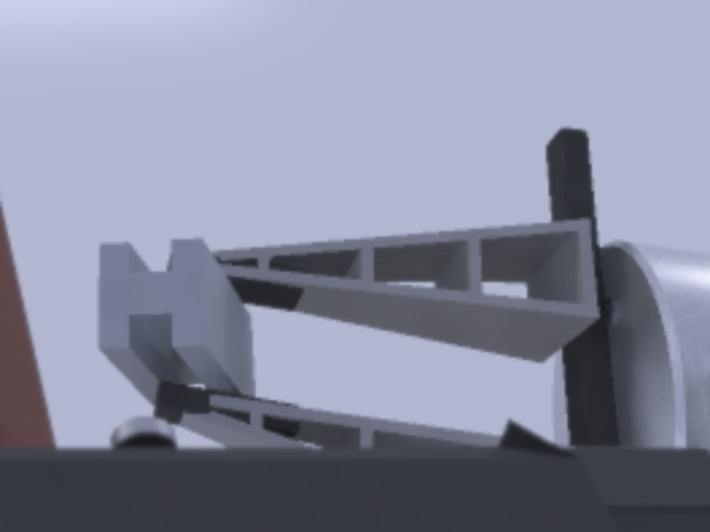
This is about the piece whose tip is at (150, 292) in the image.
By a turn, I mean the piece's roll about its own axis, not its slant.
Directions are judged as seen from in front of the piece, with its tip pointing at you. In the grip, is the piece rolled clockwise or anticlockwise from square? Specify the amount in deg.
6° anticlockwise
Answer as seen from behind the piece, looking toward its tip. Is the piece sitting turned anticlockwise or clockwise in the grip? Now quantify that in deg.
6° clockwise
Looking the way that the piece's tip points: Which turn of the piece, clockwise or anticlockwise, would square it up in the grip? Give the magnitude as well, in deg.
6° anticlockwise
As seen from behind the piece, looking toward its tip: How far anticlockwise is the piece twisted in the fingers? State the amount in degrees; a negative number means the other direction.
-6
